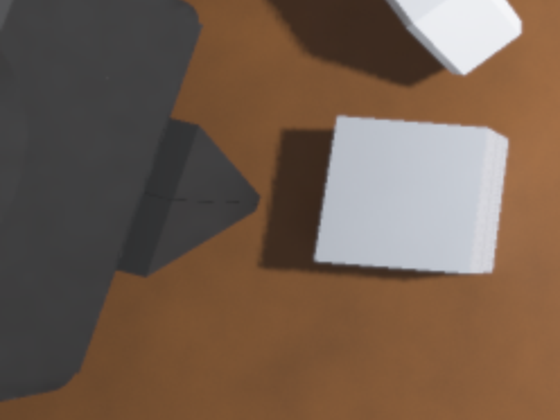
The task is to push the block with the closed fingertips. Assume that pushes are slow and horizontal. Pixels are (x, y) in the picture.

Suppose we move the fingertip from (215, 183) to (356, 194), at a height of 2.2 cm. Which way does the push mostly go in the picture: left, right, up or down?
right

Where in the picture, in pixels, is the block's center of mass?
(417, 196)

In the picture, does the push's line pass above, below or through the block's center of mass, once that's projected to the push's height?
Through it

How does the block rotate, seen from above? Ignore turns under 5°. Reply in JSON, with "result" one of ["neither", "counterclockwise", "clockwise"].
{"result": "neither"}
